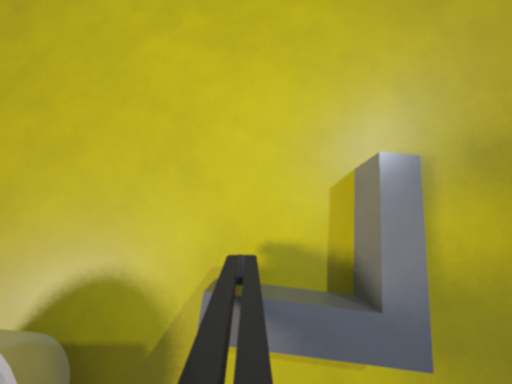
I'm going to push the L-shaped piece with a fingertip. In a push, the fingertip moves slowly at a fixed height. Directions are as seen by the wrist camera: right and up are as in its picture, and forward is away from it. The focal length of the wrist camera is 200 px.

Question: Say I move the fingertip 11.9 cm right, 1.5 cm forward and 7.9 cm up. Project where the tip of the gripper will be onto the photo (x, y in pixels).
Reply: (421, 133)

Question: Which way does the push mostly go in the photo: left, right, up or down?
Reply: right

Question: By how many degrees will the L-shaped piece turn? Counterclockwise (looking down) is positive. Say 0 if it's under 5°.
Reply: -19

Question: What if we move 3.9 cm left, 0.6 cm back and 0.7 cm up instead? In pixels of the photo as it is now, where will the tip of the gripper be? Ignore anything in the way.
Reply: (172, 248)

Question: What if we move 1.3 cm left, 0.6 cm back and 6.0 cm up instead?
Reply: (218, 155)

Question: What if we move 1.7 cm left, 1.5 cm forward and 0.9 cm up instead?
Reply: (218, 236)
